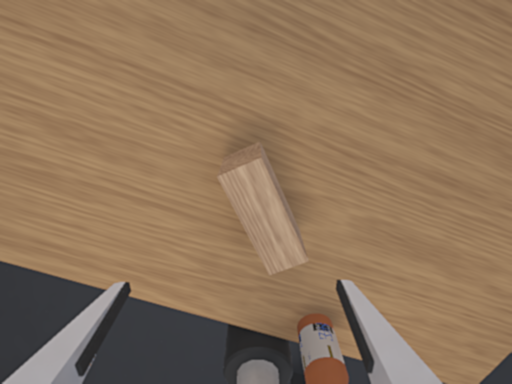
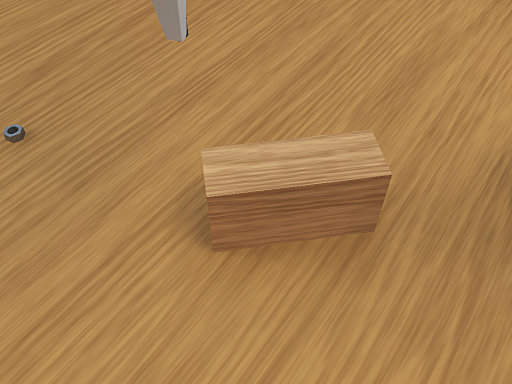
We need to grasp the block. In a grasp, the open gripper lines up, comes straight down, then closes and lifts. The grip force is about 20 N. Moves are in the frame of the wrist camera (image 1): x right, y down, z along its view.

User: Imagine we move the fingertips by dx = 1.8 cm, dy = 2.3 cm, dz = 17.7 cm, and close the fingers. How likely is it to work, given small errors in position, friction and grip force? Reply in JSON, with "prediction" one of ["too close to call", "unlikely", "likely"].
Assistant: {"prediction": "unlikely"}

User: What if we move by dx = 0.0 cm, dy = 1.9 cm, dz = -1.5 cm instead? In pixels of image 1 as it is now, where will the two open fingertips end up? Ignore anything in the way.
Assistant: [113, 349] and [347, 347]

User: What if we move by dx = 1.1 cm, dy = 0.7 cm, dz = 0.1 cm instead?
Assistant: [157, 300] and [360, 298]
